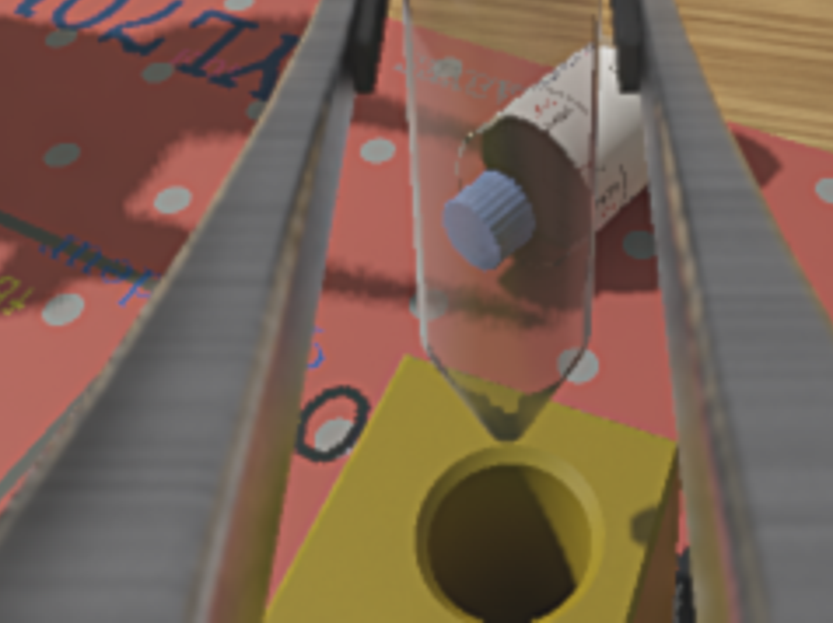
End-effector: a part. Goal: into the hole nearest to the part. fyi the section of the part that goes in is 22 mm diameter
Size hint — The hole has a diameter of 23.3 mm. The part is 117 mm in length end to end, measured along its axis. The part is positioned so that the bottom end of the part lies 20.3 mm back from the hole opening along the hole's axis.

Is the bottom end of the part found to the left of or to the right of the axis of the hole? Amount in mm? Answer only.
right, 0.1 mm

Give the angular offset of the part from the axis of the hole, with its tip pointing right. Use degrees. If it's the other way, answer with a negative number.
-0.6

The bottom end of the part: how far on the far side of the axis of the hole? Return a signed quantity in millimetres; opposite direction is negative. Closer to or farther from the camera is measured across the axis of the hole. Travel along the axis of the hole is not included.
1.7

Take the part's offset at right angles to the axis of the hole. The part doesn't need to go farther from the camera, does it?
No, it doesn't.
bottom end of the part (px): (507, 424)
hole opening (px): (509, 531)
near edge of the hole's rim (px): (511, 617)
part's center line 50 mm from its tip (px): (504, 138)
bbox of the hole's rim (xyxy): [426, 455, 591, 617]
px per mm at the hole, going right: 7.1
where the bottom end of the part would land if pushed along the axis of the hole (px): (509, 520)
